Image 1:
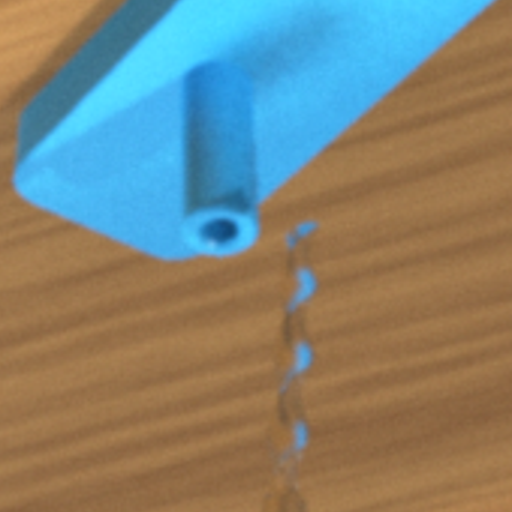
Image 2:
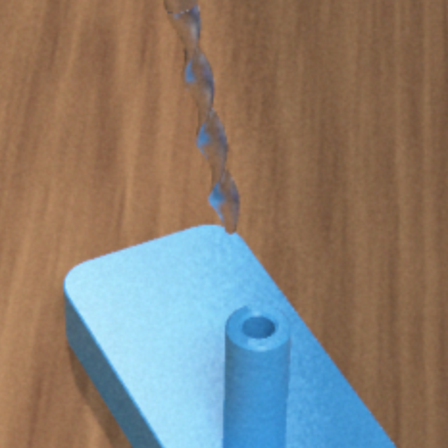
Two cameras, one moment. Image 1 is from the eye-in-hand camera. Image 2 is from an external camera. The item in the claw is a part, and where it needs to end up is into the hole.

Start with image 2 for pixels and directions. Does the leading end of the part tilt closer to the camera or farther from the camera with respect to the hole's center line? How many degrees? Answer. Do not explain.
1.4° farther
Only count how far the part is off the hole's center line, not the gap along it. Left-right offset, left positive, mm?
3.7 mm
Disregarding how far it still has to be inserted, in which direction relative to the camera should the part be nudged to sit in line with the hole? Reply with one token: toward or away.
toward
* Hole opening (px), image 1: [220, 233]
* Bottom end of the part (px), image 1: [302, 231]
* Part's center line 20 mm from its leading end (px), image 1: [292, 388]
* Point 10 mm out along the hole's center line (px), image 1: [222, 314]
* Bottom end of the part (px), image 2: [229, 224]
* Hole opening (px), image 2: [258, 325]
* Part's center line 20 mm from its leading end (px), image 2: [200, 93]
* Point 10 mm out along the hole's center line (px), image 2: [261, 261]
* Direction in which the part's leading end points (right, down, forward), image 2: [0.22, 0.69, 0.69]
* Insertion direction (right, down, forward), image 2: [0.05, 0.71, 0.70]
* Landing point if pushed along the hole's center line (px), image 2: [228, 264]
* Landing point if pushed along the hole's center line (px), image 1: [299, 180]
